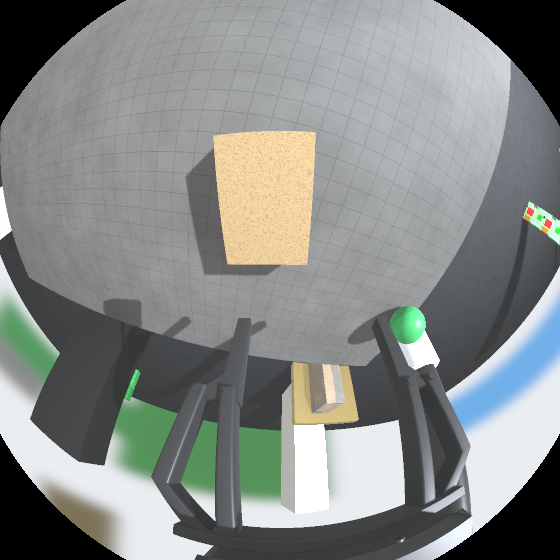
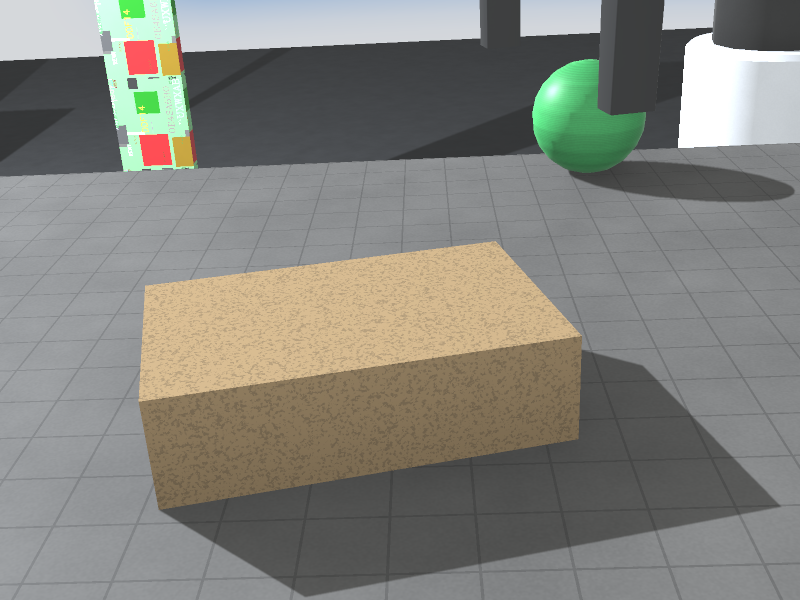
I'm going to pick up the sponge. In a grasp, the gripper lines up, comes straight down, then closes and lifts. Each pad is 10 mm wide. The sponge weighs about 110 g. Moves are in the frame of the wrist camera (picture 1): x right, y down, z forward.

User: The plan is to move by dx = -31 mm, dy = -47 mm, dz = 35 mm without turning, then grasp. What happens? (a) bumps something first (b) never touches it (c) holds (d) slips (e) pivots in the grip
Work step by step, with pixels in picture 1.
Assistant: Open fingertips: (219, 255) and (319, 256)
Their height above the table: 12 mm
Way in: clear.
The fingers overlap it by 13 mm from their tips.
Width at the pads: 58 mm
Once gripped, the pads press on it head-on.
Weight: about 110 g
Center of mass: (266, 198), 44 mm horizontally from the middle of where it's gripped
The pads can hold that.
Answer: c

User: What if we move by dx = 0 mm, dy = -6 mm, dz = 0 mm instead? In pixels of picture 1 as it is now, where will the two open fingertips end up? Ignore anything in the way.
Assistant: (251, 313) and (374, 313)

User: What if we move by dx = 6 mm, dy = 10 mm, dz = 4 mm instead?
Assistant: (262, 337) and (377, 335)

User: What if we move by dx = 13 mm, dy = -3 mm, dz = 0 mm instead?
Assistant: (273, 319) and (390, 317)

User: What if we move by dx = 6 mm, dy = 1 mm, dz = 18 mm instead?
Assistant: (263, 319) and (370, 319)

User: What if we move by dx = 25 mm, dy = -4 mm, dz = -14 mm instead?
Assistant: (293, 321) and (414, 317)

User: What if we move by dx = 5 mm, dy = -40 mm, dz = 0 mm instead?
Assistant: (259, 259) and (381, 263)

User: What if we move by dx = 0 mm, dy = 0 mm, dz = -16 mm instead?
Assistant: (247, 329) and (384, 327)

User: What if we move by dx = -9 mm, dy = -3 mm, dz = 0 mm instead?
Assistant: (236, 318) and (361, 318)
